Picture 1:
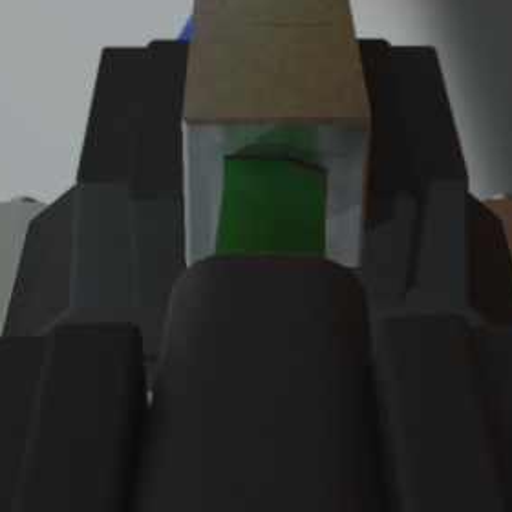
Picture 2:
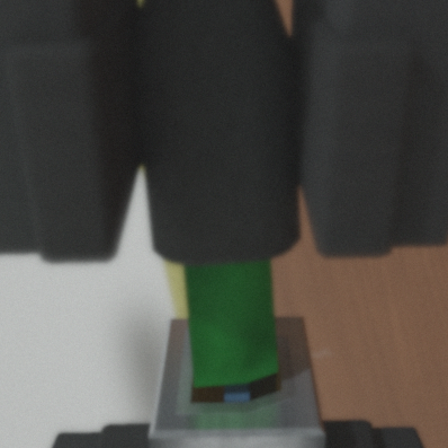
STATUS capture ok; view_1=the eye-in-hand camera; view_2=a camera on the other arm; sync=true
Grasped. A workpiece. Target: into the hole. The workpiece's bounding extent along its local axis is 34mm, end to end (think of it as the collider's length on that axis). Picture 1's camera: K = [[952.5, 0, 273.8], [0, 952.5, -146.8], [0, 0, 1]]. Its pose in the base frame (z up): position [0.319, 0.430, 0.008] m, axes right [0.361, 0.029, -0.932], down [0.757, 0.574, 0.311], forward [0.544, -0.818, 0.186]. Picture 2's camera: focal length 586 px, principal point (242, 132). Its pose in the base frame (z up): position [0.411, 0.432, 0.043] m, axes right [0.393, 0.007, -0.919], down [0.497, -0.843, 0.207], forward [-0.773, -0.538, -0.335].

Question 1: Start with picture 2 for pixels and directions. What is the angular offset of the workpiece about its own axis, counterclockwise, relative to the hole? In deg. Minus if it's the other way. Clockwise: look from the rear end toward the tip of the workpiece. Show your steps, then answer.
Across its tip, its midline runs from (196, 360) to (275, 354)
Matched to the hole, that would run from (196, 360) to (275, 355)
So it's rolled about 1° counterclockwise
Answer: +1

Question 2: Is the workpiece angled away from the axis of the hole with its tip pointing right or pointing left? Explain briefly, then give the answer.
Tip at (236, 357)
30 mm back along its center line: (210, 27)
If it were straight, that would be at (233, 32)
The difference has a component of 23.6 px left
At about 12.95 px/mm, that's 23.6 / 12.95 = 1.8 mm
Its rear end leans asin(1.8 / 30) = 3° that way, so its tip points right
Answer: right

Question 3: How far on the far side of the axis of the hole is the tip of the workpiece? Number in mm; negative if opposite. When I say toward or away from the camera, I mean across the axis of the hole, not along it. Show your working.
Picture 2: tip at (236, 357), hole at (236, 366)
Picture 1: tip at (275, 203), hole at (275, 199)
Let g be the gap along the axis, d the offset away from picture 2's camera, and s the offset to the right in picture 2
s ≈ 0.0 mm
In picture 2 it looks 0.7 mm out along the axis: 0.75 g + 0.67 d = 0.7
In picture 1 it looks 0.3 mm out along the axis: 0.68 g - 0.74 d + 0.03 s = 0.3
Solving: g = 0.7 mm, d = 0.2 mm
Answer: +0.2

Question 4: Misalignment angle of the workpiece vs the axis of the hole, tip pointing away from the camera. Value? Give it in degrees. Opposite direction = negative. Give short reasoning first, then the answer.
If it were straight, the workpiece would be seen about 49° from end-on
It's seen about 55° from end-on
Its rear end leans 55 - 49 = 6° farther from the camera, so its tip points closer to the camera
Answer: -6
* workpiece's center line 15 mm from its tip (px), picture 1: (267, 357)
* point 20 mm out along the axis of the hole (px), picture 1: (284, 445)
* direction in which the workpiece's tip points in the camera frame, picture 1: [0.03, -0.28, 0.96]
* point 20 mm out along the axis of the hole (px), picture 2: (234, 166)
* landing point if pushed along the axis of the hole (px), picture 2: (236, 364)
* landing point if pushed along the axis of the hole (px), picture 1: (275, 196)
